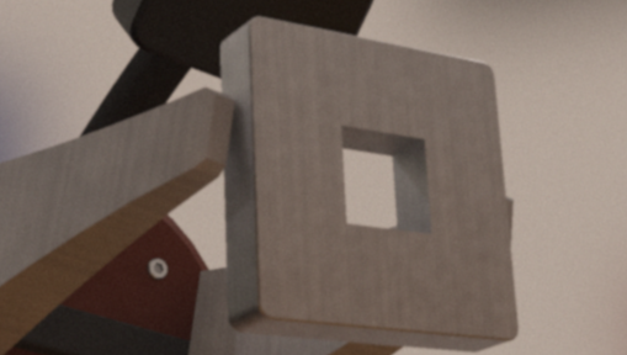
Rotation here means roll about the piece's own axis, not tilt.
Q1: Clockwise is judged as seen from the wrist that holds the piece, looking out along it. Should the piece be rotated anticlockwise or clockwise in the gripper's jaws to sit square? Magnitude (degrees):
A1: 10 deg anticlockwise
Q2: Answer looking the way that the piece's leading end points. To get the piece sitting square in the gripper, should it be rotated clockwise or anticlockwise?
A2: Anticlockwise
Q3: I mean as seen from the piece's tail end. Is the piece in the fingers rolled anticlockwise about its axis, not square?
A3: No
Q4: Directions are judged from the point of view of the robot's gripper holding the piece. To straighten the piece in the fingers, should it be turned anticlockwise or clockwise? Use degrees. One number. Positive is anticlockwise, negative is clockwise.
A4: 10
